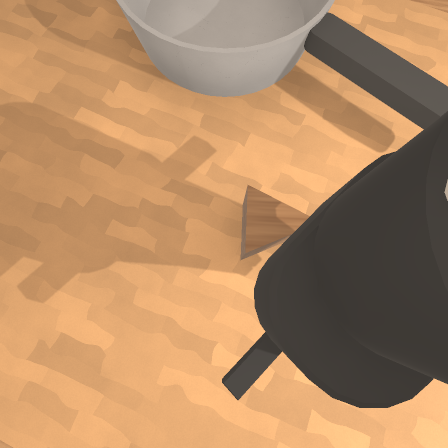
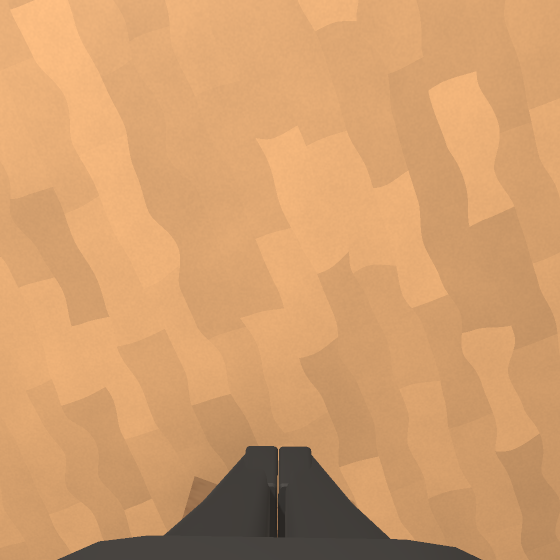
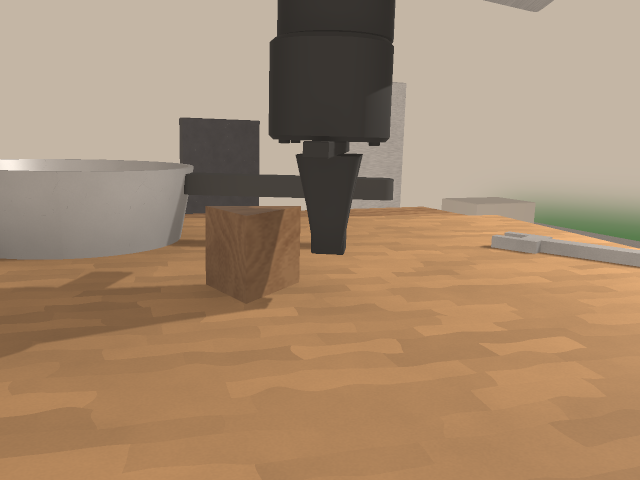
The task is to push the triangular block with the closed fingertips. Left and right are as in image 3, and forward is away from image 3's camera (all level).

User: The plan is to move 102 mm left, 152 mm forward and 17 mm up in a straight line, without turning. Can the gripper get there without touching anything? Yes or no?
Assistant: No
